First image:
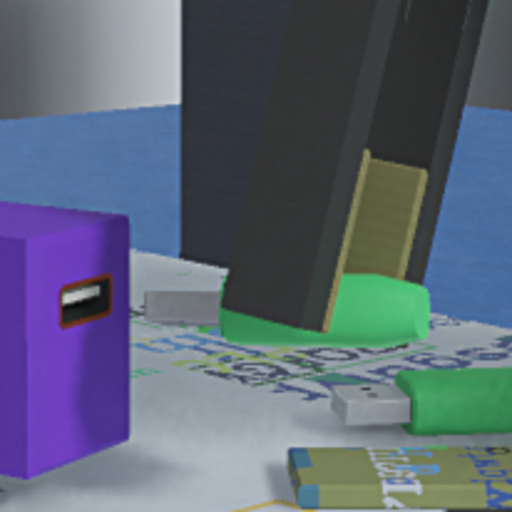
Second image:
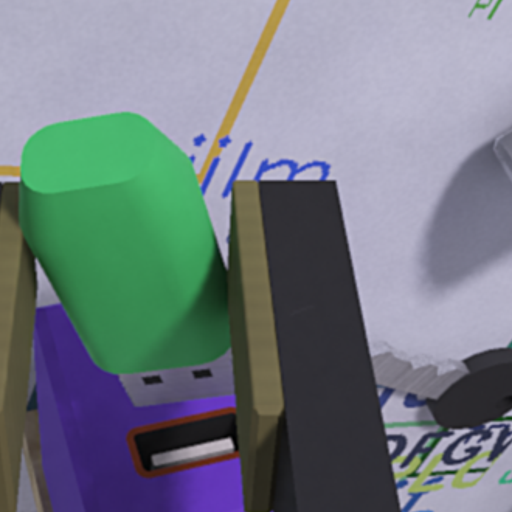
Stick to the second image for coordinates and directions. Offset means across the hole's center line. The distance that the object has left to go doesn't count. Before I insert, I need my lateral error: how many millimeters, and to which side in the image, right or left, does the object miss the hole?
1.0 mm, left

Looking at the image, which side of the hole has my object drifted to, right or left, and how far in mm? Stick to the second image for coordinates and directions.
Left, 1.0 mm

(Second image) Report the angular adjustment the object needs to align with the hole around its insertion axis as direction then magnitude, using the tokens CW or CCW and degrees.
CCW 15

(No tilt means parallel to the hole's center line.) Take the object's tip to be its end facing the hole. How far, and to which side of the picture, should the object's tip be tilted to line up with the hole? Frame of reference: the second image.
14° to the left

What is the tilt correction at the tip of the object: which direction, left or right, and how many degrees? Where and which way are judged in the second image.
Left, 14°

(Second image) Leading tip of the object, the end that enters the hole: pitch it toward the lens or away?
Toward the lens

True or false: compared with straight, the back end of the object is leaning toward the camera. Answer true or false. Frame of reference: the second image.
true

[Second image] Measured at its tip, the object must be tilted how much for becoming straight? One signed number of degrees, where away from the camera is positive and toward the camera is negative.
-9°
